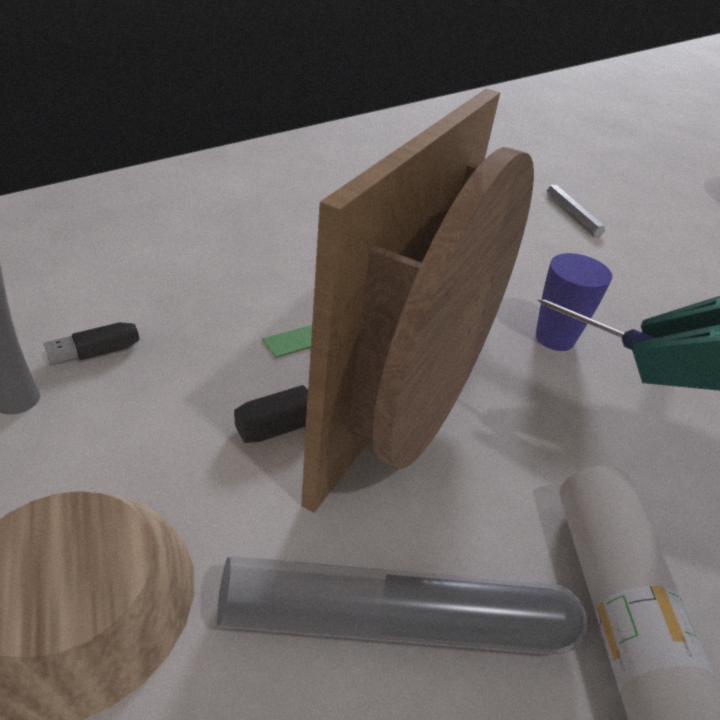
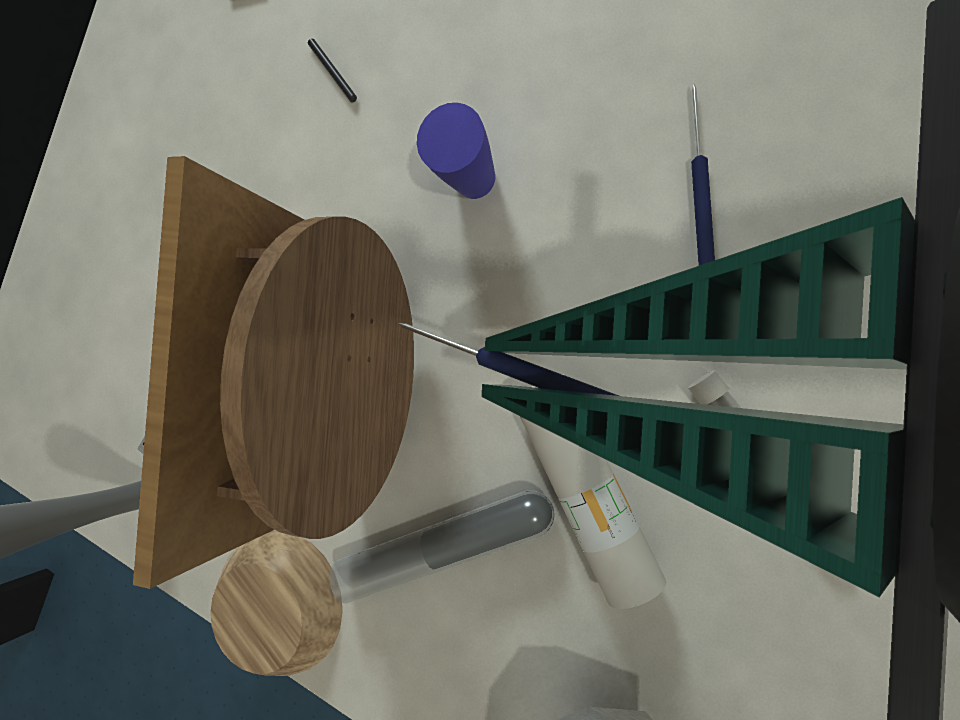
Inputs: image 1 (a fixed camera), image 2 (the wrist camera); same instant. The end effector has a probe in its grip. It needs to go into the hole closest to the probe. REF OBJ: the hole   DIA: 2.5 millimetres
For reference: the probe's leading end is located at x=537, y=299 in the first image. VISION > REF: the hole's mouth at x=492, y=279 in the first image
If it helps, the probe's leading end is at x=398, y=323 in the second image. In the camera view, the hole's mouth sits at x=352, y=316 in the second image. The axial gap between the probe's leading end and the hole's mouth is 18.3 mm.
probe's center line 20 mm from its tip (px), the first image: x=587, y=320
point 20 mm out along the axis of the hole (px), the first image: x=543, y=298
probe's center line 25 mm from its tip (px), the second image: x=456, y=345
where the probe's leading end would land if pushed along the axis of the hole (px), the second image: x=352, y=321
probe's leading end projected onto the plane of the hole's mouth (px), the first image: x=490, y=282
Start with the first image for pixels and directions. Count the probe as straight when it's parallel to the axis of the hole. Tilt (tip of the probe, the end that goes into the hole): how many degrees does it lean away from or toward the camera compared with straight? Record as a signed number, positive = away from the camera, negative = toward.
17.7°
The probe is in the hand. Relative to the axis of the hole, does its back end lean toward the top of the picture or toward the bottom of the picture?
down
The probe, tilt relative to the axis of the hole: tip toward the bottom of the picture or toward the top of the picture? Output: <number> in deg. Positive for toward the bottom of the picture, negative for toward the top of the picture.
-2.2
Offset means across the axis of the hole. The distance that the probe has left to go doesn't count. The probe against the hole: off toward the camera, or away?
toward the camera
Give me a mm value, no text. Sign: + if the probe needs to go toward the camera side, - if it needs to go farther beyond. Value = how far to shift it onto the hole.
-1
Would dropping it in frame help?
No
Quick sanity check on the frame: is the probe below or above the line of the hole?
Below
